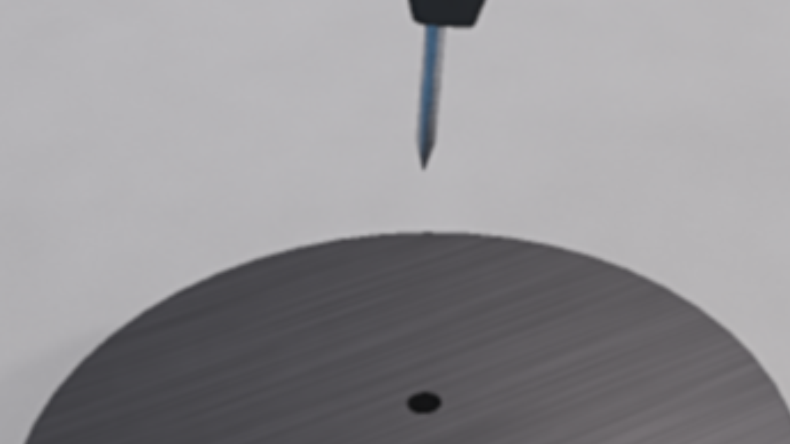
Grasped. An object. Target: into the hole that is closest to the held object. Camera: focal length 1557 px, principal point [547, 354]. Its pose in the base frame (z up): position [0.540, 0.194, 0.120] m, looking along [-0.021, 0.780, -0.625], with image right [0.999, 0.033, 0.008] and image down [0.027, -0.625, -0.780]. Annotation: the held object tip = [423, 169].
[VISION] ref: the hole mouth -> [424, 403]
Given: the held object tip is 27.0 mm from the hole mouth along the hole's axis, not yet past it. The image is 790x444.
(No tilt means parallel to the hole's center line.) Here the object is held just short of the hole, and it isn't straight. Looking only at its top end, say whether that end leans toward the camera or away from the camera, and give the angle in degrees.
Away from the camera, 5.1°

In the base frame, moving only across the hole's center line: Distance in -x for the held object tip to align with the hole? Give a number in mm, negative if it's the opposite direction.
0.6

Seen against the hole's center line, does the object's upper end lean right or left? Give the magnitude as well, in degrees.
6.7° right

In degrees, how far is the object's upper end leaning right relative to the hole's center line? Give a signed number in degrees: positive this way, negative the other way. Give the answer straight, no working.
6.7

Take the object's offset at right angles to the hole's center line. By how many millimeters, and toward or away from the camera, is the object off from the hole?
4.2 mm away from the camera.

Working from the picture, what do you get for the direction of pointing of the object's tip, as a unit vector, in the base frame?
[-0.11, -0.10, -0.99]

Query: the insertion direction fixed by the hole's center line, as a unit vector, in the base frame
[0.00, 0.00, -1.00]

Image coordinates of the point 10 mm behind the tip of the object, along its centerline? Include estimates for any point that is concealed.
[431, 77]

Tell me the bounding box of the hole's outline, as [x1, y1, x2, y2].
[406, 391, 441, 414]

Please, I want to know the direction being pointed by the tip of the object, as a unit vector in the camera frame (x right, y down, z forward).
[-0.12, 0.83, 0.54]

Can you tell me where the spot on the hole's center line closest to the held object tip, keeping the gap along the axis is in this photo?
[412, 193]

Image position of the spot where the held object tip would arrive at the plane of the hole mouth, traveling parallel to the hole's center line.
[433, 377]
